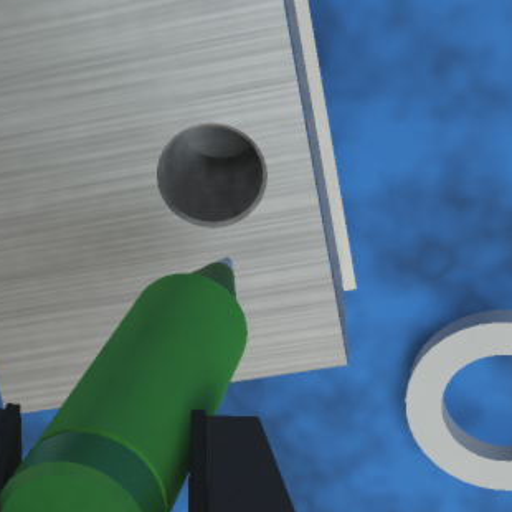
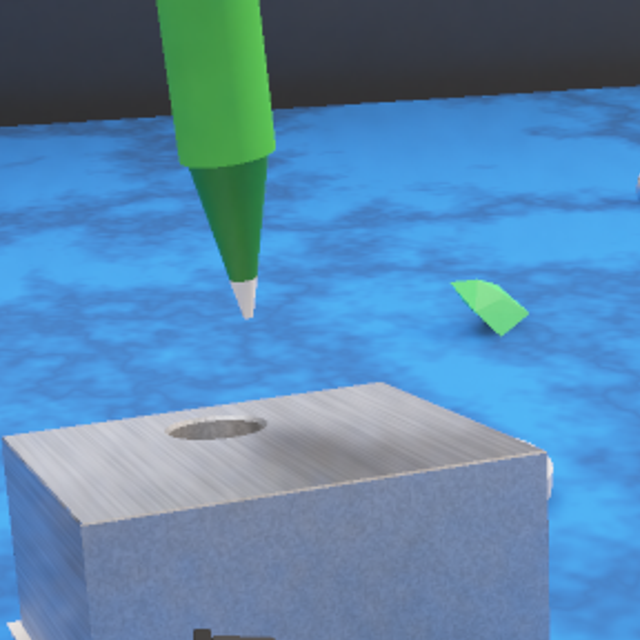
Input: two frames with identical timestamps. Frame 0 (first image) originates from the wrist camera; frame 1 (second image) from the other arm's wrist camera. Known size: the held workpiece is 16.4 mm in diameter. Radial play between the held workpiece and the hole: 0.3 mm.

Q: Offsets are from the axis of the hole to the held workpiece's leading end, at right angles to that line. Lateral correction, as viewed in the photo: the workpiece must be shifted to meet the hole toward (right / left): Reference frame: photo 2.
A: Left
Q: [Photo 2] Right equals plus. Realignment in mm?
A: -7.0 mm
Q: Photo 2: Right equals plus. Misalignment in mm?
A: 7.0 mm
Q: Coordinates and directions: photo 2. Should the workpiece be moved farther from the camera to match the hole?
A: No
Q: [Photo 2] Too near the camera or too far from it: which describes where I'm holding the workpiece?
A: Too far from it.
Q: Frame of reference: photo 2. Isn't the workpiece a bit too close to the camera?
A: No
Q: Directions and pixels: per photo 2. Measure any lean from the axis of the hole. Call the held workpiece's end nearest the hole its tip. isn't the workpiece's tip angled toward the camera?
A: no
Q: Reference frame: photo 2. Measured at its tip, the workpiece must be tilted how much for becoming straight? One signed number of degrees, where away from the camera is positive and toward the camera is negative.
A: -9°
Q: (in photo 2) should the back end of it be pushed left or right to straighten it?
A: right
